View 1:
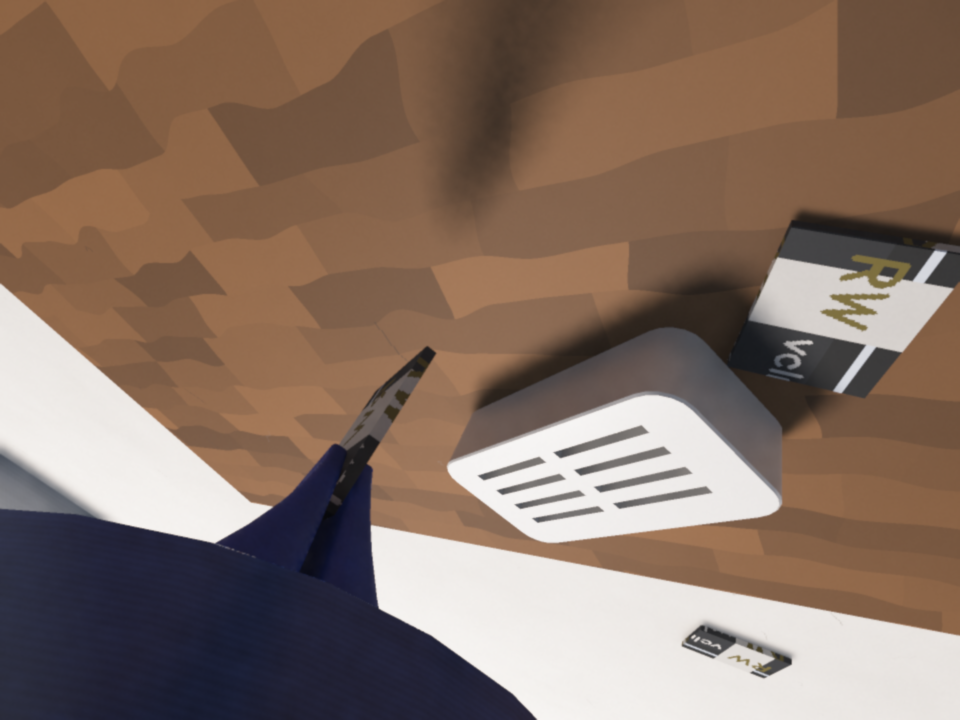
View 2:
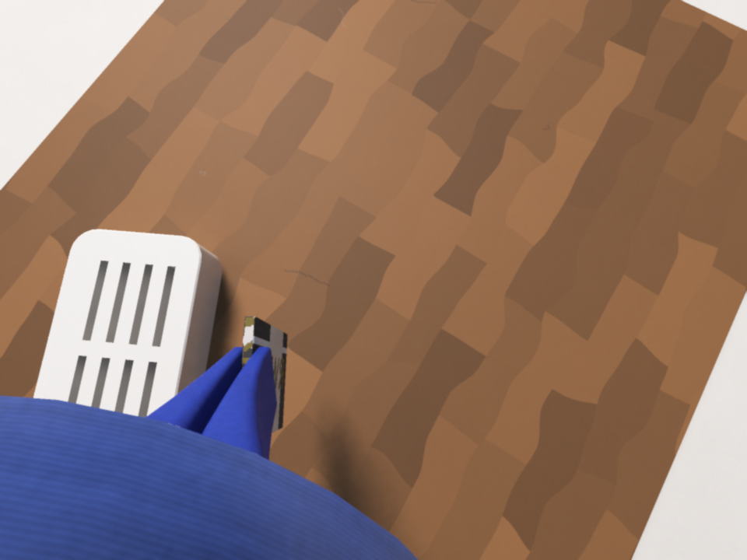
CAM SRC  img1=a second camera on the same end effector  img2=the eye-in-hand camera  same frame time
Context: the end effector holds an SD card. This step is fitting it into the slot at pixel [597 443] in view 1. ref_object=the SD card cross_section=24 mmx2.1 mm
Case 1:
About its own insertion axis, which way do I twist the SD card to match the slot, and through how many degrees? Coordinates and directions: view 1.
Clockwise, through 5 degrees.
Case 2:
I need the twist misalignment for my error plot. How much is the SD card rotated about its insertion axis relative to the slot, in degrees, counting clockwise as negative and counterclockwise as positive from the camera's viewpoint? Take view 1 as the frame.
5°
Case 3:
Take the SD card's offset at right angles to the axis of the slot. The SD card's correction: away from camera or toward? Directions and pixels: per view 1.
Away from the camera.
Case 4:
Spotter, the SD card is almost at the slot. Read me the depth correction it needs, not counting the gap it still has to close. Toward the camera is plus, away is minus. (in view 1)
-9.2 mm
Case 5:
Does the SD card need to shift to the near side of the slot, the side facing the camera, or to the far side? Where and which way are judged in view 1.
far
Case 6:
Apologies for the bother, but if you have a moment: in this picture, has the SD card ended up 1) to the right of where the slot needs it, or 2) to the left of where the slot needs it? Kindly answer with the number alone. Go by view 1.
2
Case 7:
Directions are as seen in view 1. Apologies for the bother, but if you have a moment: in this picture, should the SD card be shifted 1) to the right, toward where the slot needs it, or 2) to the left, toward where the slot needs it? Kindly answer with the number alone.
1
